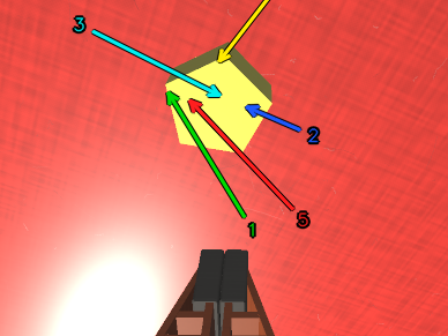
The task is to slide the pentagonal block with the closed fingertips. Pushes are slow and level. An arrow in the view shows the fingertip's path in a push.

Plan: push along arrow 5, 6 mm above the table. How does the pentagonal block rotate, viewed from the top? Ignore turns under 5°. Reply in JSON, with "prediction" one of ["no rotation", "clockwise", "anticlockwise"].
{"prediction": "clockwise"}
